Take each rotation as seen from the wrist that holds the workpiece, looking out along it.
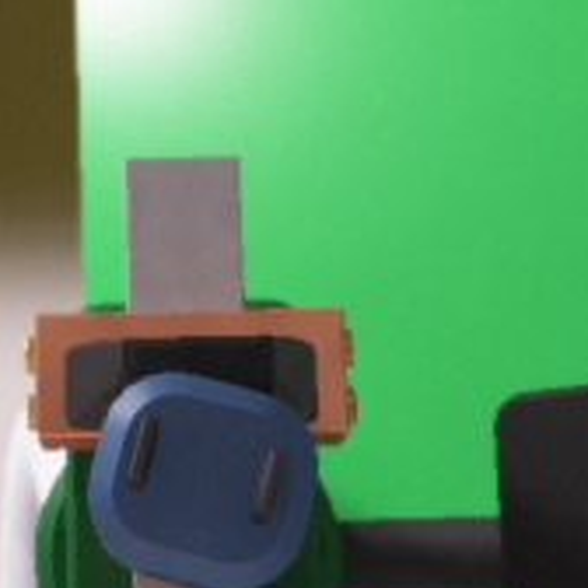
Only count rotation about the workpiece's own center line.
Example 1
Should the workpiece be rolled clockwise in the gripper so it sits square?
Yes
